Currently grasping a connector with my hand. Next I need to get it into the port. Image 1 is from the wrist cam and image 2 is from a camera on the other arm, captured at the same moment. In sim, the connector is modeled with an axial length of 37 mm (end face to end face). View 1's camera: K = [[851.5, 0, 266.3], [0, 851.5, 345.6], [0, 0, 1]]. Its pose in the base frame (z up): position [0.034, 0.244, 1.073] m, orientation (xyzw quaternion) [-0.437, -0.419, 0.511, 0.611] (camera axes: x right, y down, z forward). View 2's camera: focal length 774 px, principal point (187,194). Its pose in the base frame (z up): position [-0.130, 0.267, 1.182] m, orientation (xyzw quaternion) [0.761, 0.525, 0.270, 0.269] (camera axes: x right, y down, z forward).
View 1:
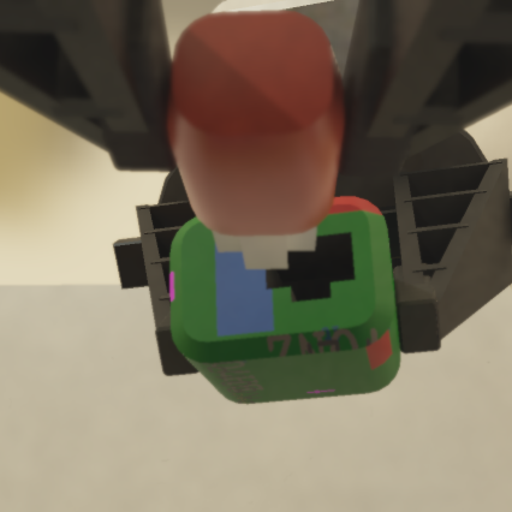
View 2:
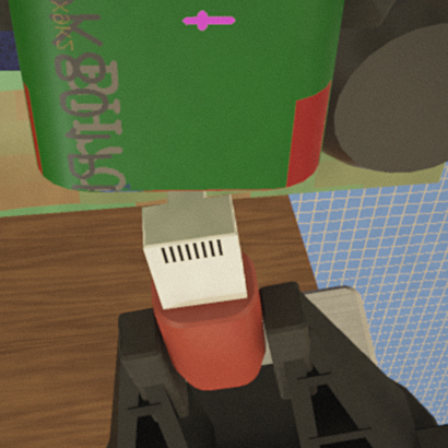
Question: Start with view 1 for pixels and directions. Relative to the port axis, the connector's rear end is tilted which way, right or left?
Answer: Right

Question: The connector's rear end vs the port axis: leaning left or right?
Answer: Right

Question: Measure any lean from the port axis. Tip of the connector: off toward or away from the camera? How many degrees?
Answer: Away, 10°

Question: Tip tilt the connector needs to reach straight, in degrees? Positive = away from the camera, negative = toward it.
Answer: -10°

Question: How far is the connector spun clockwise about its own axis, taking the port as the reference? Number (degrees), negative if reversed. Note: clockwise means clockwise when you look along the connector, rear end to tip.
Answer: 3

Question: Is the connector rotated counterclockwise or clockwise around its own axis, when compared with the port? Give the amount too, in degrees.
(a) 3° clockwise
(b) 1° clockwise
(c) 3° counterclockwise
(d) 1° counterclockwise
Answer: a

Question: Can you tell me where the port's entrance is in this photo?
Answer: (308,260)

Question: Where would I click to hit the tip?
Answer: (266,225)

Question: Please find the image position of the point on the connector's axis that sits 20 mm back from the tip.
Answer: (260,160)

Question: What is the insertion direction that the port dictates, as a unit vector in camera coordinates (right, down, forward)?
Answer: [0.18, 0.30, 0.94]

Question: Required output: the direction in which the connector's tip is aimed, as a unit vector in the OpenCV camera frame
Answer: [0.03, 0.18, 0.98]

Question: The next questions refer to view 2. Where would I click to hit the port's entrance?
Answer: (218,144)

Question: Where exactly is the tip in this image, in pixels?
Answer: (187,219)

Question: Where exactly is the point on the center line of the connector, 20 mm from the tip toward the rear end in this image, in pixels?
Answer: (207,302)

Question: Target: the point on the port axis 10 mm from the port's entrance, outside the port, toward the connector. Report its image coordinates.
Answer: (216,207)

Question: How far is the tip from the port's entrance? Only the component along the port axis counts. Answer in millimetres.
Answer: 12 mm

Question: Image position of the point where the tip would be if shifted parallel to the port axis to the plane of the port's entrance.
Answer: (187,144)

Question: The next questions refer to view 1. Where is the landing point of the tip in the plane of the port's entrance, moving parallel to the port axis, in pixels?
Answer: (282,264)
